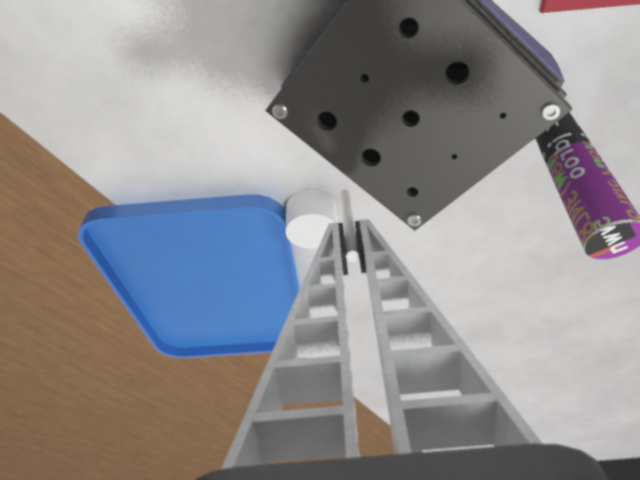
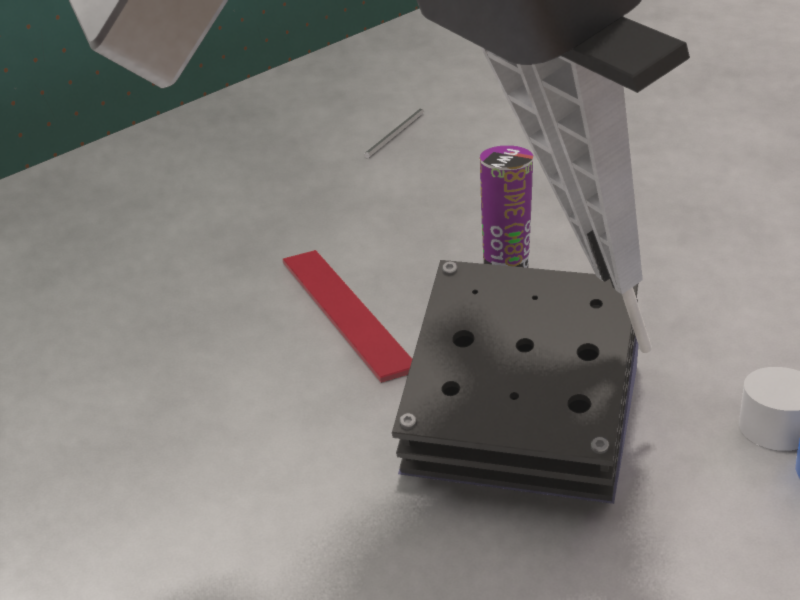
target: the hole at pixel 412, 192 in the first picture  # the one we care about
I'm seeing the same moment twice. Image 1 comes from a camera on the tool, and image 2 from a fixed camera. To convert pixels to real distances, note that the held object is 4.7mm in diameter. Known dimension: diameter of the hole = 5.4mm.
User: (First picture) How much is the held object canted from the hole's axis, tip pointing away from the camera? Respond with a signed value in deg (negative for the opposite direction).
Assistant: 11

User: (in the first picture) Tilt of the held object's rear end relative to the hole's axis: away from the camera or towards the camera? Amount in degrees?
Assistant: towards, 11 degrees

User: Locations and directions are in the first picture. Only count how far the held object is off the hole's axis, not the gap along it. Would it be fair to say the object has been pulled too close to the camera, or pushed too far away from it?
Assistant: pushed

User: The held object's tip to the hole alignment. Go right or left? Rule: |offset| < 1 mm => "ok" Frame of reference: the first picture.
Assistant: right

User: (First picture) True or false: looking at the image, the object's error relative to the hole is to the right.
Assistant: False

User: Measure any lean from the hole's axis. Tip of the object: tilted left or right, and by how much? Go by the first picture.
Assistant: Left by 12°

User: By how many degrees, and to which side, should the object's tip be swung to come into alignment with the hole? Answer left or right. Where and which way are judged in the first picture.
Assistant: 12 degrees, right

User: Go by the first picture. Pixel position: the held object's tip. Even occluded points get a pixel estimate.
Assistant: [344, 194]

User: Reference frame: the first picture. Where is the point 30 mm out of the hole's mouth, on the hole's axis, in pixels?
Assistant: [406, 231]

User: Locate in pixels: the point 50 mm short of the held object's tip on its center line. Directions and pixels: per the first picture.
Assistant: [351, 248]

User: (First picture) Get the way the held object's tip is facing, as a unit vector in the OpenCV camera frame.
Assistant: [0.00, -0.50, 0.86]

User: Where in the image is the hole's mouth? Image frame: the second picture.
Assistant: [596, 303]

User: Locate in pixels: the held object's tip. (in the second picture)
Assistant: [646, 348]

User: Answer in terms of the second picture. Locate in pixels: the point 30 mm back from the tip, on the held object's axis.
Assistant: [628, 294]

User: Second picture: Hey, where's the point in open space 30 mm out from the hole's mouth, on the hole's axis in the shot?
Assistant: [596, 254]

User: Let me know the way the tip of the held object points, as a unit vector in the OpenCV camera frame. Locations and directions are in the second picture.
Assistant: [0.35, 0.72, 0.61]

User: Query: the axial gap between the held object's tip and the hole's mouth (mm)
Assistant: 2 mm

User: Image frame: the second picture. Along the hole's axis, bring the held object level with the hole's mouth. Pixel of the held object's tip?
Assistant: [646, 351]

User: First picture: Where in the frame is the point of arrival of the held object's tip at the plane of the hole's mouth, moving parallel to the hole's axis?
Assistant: [345, 192]

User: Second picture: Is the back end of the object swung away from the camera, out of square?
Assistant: Yes

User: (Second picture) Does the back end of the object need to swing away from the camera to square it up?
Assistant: No

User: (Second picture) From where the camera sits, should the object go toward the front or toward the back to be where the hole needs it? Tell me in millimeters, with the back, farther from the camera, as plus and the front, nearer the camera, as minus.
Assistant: +24 mm
